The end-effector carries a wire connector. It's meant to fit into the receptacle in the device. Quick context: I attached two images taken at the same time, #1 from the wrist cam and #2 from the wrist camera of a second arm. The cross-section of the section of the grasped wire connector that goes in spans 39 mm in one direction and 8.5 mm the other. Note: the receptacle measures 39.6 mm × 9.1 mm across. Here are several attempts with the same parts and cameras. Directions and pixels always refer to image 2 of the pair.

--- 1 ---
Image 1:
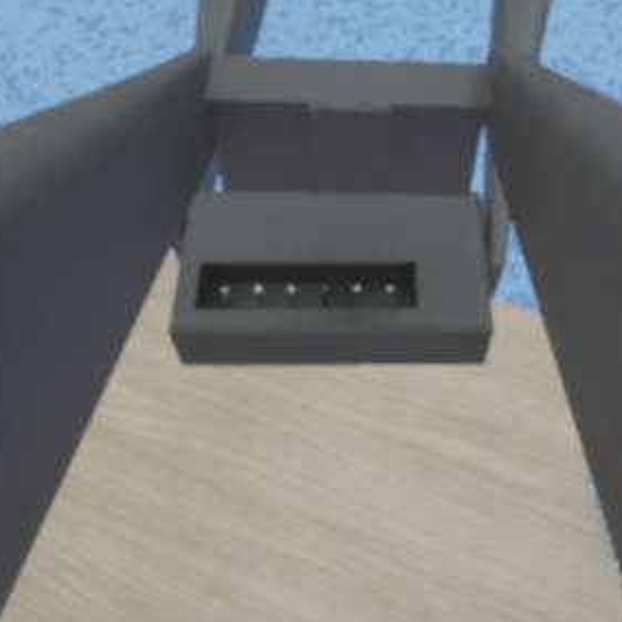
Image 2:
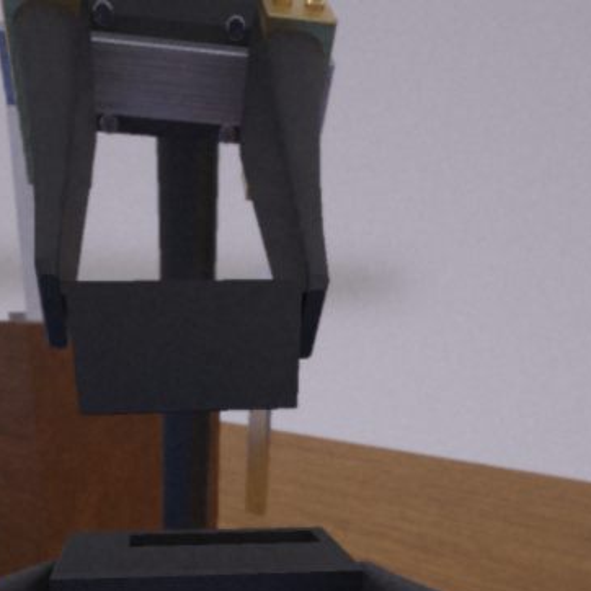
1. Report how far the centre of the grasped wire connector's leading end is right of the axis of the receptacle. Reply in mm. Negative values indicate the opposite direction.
-7
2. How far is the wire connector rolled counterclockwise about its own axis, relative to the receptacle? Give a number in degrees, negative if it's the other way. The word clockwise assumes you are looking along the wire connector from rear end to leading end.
0
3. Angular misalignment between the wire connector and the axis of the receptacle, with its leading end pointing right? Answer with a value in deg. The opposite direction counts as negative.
1
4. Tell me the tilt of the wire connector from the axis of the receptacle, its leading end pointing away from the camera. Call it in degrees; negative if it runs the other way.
5

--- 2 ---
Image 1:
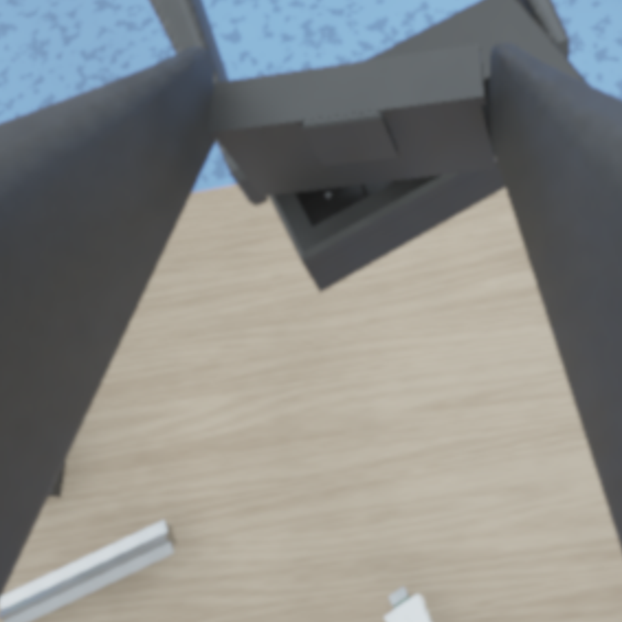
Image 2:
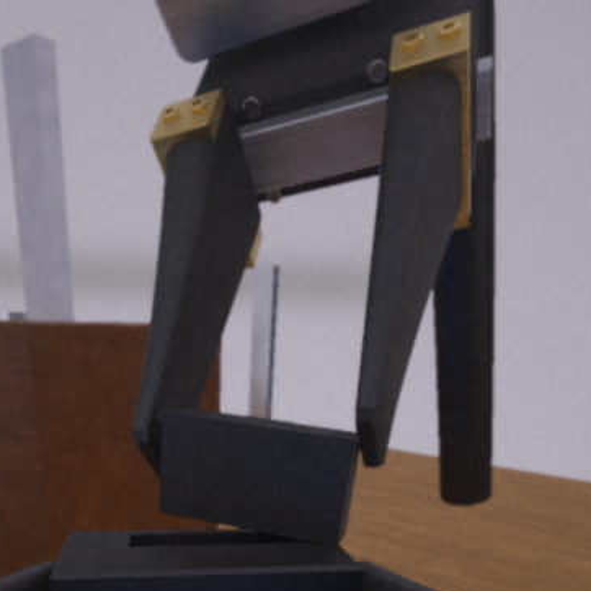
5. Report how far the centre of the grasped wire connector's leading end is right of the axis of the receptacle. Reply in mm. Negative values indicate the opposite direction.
6
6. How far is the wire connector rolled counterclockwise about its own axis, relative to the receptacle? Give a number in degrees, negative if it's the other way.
-27
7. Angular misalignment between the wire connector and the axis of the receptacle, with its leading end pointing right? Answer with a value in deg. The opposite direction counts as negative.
-4
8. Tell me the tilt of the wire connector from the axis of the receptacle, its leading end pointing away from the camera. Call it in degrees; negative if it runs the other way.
4

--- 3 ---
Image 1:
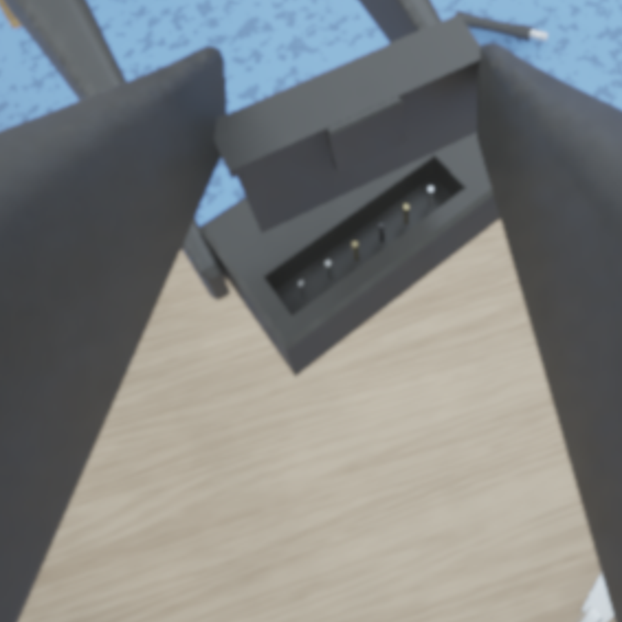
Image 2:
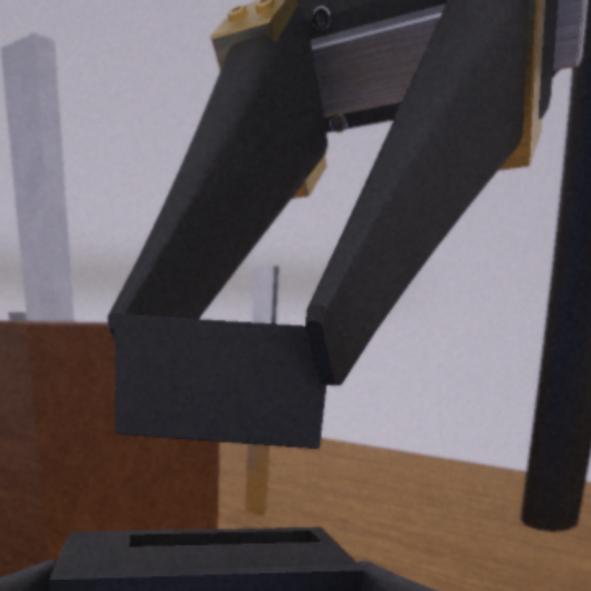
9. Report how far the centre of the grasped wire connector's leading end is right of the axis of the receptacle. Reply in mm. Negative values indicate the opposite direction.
-1
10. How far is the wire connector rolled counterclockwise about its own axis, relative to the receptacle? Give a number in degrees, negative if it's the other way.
-12
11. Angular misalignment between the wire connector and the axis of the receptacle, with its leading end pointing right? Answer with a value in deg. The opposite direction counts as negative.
-3
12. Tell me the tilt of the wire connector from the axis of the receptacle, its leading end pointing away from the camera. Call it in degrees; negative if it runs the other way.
1

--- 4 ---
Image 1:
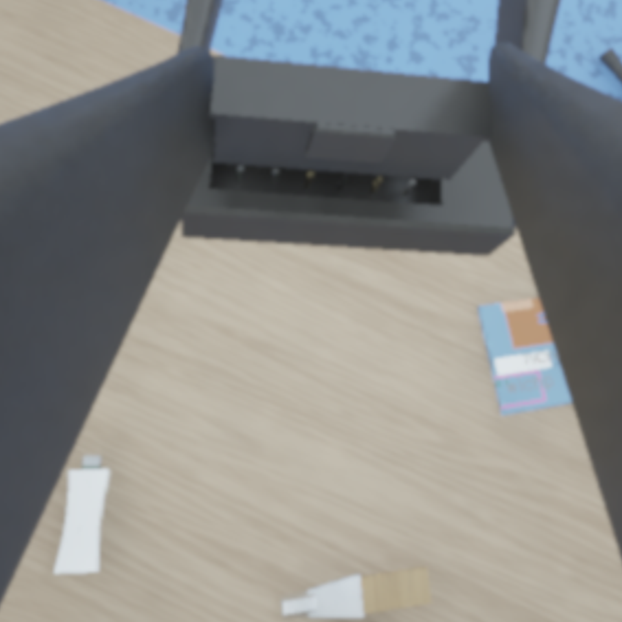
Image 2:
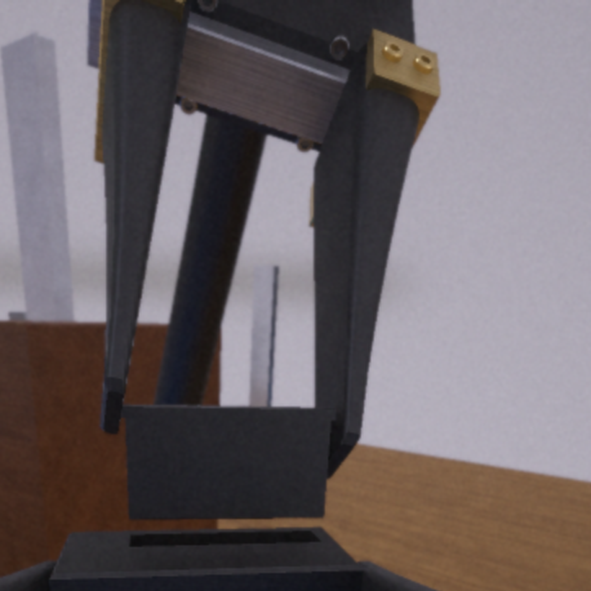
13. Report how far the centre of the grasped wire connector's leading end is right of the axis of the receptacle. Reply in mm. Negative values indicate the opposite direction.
0
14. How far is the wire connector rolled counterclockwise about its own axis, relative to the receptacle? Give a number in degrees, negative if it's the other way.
0
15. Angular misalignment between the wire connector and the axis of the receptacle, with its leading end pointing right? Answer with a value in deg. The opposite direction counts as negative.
0
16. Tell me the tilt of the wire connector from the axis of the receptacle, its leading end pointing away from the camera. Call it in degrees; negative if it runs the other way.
-2
